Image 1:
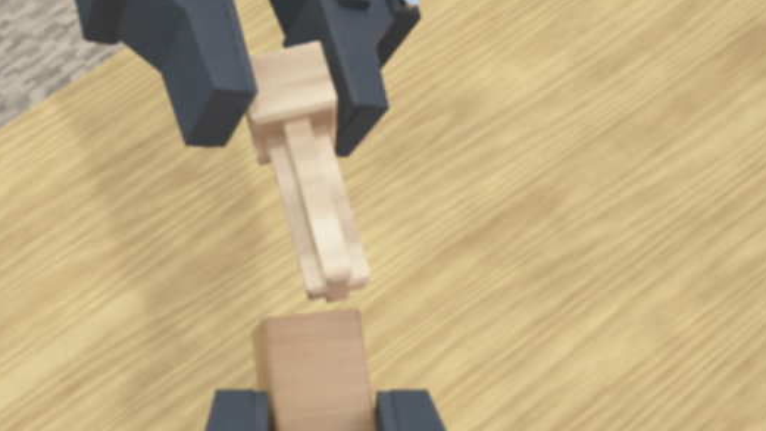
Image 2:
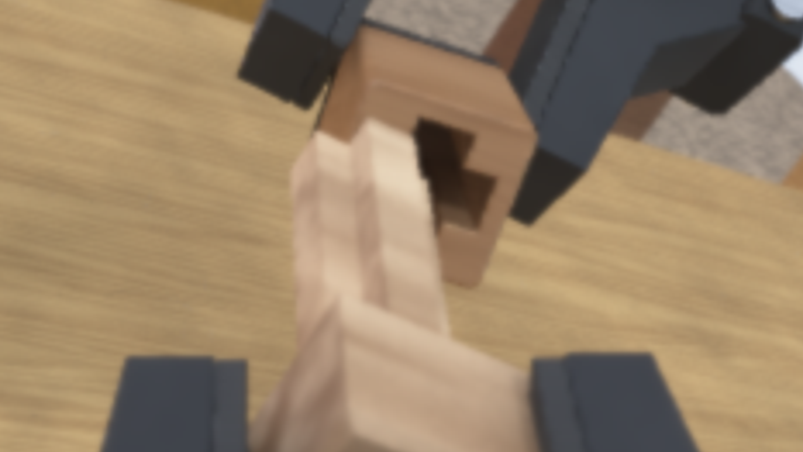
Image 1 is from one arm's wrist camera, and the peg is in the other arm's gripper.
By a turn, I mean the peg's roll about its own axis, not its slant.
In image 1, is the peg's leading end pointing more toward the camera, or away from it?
toward

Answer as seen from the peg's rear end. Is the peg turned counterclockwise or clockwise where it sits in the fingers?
clockwise
